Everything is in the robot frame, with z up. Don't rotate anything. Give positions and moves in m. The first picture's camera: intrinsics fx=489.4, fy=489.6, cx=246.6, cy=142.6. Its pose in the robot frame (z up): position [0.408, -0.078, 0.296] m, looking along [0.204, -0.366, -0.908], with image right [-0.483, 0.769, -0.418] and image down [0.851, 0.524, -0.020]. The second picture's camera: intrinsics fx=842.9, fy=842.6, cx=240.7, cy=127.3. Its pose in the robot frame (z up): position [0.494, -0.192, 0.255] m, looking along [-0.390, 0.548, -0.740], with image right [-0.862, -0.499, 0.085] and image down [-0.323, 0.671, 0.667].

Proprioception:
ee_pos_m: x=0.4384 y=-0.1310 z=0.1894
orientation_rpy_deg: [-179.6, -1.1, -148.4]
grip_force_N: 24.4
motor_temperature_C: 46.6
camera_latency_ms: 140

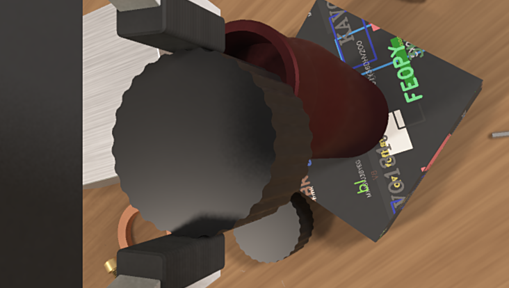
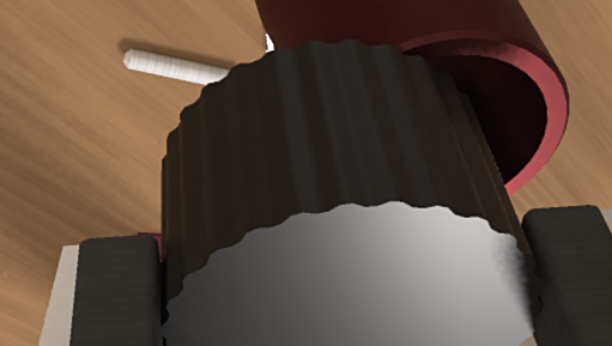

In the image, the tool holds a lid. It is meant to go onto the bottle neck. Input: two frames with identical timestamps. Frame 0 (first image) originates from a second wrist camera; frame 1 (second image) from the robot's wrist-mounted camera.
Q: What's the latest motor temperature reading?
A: 46.6 C
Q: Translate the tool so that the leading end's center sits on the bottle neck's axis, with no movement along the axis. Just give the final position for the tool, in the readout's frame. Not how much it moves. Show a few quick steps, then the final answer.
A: Now at x=0.4384 y=-0.1310 z=0.1894
Move by x=-0.0138 y=-0.0100 z=0.0000
x: 0.4384 - 0.0138 = 0.4246
y: -0.1310 - 0.0100 = -0.1410
z: 0.1894 + 0.0000 = 0.1894
=> x=0.4246 y=-0.1410 z=0.1894
